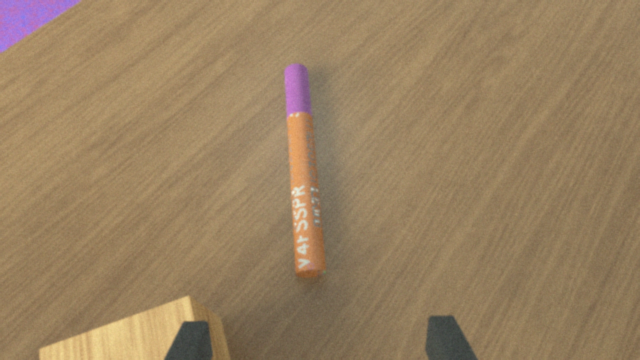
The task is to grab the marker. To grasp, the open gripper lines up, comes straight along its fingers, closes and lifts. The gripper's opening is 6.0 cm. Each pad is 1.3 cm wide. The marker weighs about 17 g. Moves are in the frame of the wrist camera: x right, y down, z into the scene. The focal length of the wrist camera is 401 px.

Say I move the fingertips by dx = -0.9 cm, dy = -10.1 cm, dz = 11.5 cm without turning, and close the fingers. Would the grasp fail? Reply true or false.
true
